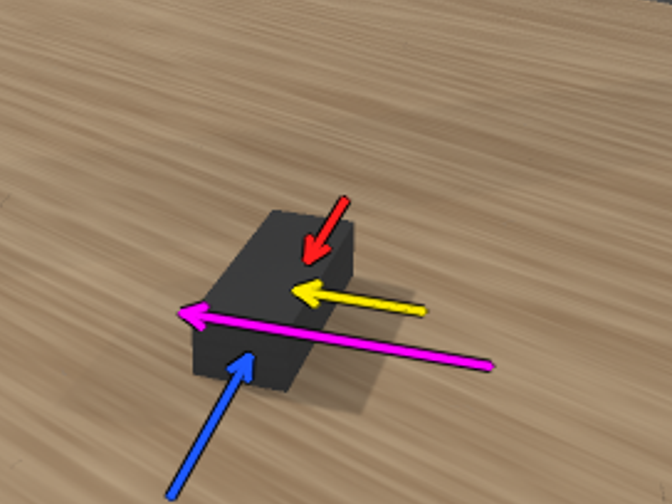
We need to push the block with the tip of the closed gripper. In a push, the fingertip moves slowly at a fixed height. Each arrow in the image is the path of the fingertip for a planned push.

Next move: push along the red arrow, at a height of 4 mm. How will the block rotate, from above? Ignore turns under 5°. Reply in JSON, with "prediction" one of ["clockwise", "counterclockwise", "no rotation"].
{"prediction": "no rotation"}
